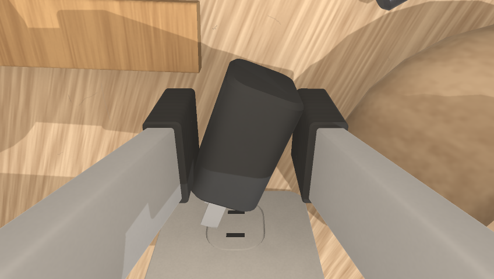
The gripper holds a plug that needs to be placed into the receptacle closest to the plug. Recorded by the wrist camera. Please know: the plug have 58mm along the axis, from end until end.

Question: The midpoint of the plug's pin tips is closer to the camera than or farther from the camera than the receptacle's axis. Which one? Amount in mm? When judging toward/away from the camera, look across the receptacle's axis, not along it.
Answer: farther, 3.1 mm
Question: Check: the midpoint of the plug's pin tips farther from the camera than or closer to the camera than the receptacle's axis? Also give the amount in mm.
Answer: farther, 3.1 mm
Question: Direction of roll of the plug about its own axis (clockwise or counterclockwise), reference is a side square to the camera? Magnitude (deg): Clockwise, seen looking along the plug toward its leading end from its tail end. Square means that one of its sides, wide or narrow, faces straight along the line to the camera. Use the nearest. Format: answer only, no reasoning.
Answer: counterclockwise, 10 deg
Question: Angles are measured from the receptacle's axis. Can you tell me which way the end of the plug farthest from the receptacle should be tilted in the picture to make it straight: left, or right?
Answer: Left
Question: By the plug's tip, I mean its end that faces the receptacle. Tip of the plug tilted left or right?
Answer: Left
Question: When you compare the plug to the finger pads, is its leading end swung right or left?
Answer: left
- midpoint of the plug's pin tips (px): (210, 214)
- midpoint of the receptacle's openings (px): (235, 223)
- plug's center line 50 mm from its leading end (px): (256, 101)
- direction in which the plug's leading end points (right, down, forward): [-0.35, 0.83, 0.43]
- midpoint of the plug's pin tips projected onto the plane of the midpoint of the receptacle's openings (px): (210, 219)
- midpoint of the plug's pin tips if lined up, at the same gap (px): (235, 218)
